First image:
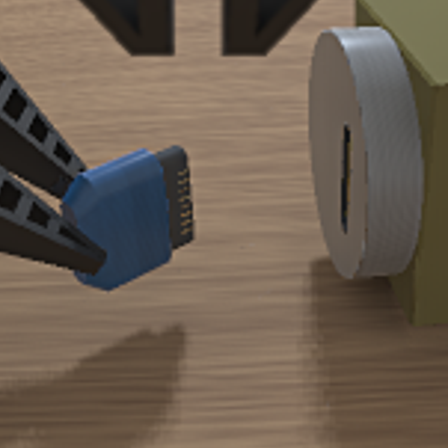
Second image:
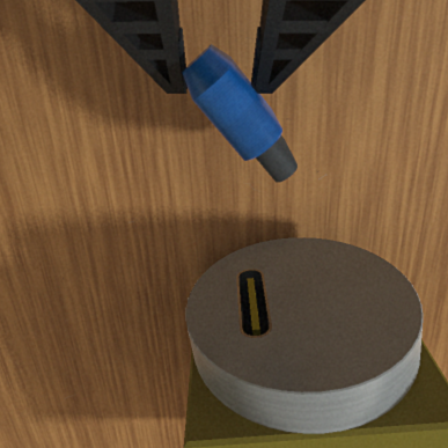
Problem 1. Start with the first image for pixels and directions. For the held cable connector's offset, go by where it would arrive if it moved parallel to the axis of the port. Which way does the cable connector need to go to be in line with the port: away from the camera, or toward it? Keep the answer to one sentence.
It needs to go toward the camera.
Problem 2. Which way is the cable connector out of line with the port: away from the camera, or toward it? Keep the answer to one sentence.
It is out of line away from the camera.
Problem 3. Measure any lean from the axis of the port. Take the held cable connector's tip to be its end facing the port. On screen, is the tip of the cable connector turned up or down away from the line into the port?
up
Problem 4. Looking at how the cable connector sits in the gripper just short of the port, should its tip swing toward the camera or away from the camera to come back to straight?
Its tip should swing 27° toward the camera.
